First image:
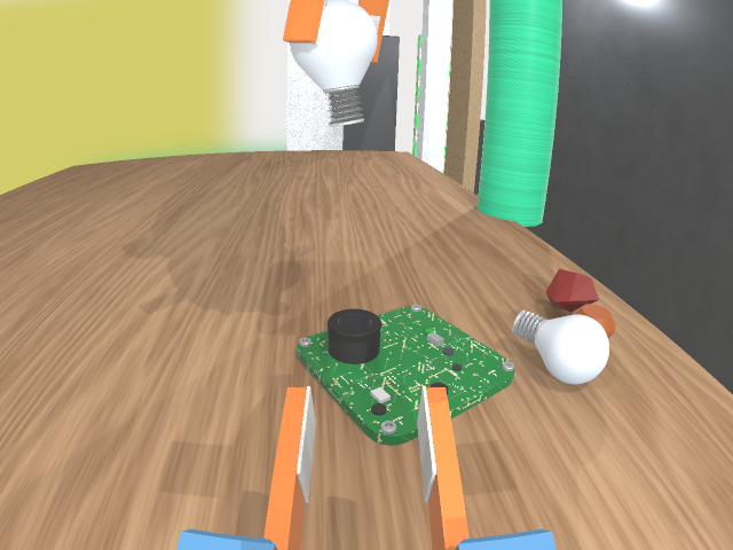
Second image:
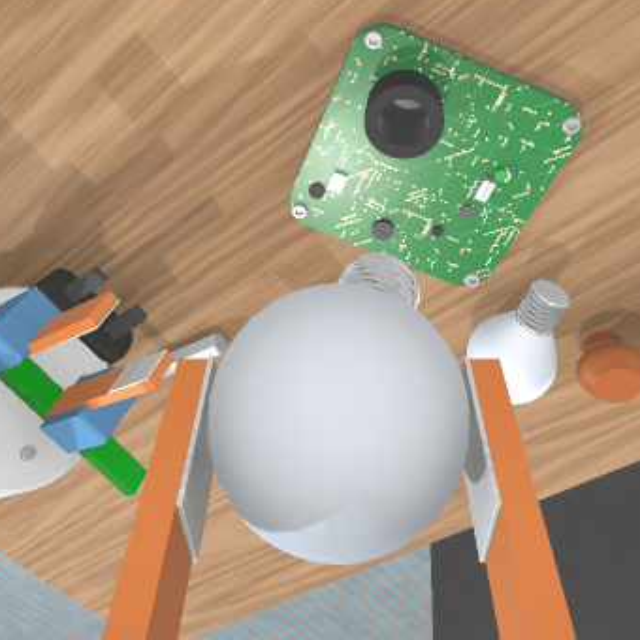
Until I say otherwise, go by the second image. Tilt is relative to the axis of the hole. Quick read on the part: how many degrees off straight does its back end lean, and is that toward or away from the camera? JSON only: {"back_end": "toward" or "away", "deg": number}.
{"back_end": "toward", "deg": 7.5}
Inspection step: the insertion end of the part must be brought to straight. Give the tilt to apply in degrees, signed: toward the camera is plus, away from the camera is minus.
7.5°
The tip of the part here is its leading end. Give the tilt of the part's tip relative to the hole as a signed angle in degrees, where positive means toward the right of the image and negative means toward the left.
+6.9°
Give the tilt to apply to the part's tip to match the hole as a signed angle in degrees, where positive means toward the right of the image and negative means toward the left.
-6.9°
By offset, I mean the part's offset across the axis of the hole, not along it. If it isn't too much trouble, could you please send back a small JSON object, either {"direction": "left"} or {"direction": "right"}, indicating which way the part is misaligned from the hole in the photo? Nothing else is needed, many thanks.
{"direction": "left"}
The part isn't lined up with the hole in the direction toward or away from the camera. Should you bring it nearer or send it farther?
Farther
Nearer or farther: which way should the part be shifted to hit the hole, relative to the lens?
Farther
